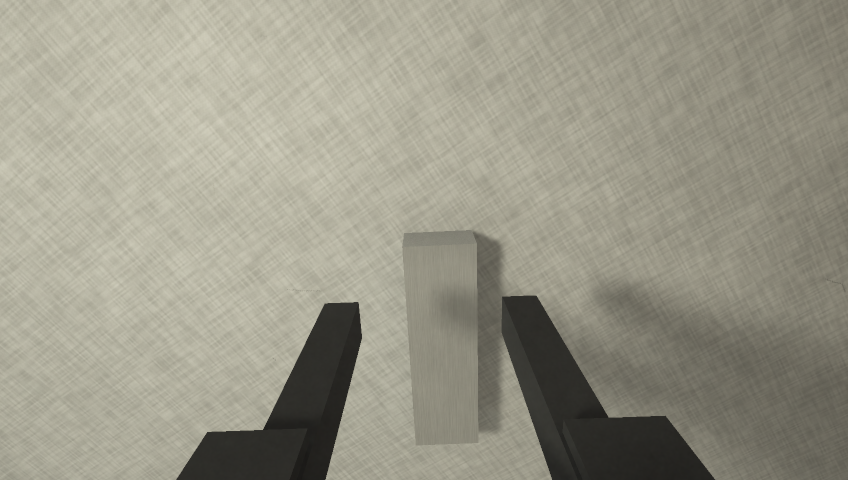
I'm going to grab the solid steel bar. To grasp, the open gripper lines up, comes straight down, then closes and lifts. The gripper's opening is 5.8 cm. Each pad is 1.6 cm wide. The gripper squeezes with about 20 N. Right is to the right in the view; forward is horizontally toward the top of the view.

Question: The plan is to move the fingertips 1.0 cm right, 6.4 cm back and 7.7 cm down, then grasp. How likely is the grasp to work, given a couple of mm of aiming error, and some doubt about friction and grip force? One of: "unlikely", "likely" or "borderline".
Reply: likely

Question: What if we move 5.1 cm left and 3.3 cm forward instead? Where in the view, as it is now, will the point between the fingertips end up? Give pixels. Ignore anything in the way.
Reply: (298, 239)

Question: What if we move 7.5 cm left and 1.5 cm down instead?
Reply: (261, 299)

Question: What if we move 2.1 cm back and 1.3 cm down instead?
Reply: (430, 342)

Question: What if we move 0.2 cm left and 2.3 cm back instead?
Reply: (425, 363)
